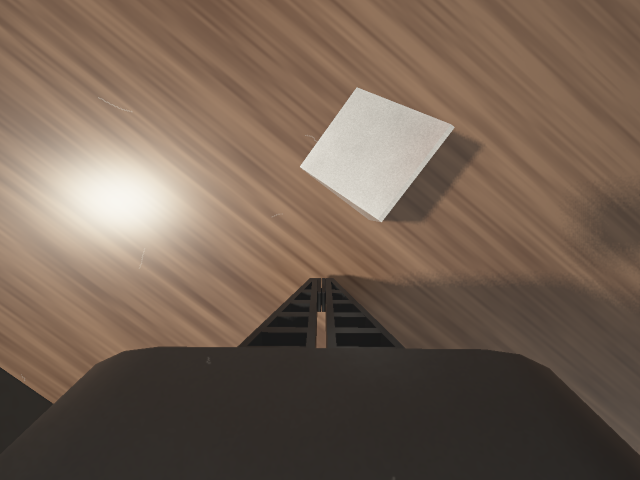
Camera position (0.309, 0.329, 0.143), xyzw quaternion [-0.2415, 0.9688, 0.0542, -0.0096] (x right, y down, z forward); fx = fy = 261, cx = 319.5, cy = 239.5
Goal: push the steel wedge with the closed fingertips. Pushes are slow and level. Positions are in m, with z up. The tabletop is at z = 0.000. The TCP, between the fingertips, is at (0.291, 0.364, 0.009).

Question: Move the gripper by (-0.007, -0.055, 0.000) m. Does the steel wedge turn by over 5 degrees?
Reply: Yes.

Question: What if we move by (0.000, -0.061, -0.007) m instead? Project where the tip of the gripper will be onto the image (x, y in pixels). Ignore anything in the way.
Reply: (375, 184)

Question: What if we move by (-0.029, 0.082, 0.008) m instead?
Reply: (297, 449)
